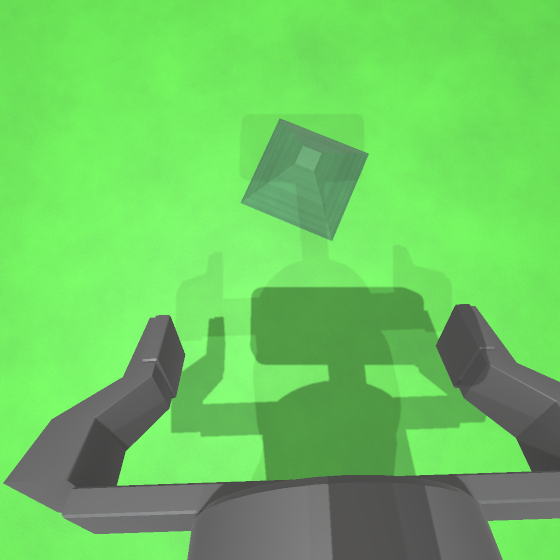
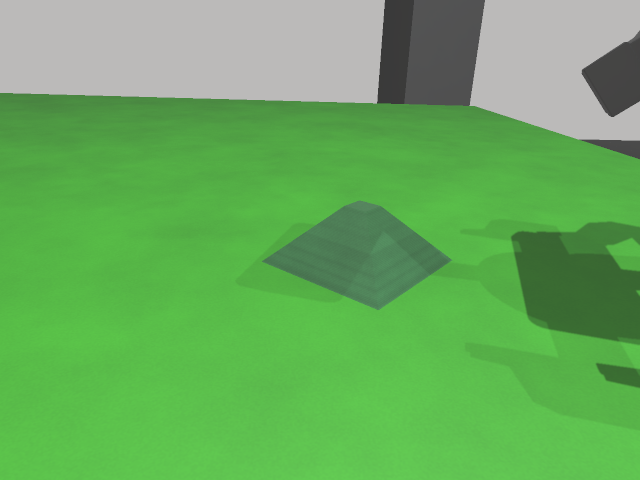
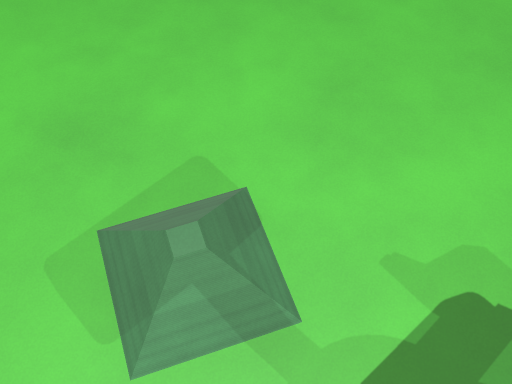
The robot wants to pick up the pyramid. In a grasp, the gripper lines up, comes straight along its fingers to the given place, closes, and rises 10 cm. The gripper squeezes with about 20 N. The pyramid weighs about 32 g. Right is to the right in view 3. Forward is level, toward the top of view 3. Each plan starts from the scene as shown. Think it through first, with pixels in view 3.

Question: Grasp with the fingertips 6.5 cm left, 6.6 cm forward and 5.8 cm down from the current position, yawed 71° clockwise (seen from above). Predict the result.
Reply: Open fingertips: (52, 209) and (296, 318)
Their height above the table: 1.3 cm
Way in: clear.
The fingers overlap it by 1.5 cm from their tips.
They meet a corner or a slope.
That's too steep for friction to hold.
Answer: It slips out as the fingers close.

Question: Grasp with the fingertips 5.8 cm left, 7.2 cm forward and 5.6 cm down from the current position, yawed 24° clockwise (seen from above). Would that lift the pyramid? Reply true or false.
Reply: Open fingertips: (46, 291) and (316, 201)
Their height above the table: 1.5 cm
Way in: clear.
The fingers overlap it by 1.5 cm from their tips.
They meet a corner or a slope.
That's too steep for friction to hold.
Answer: false
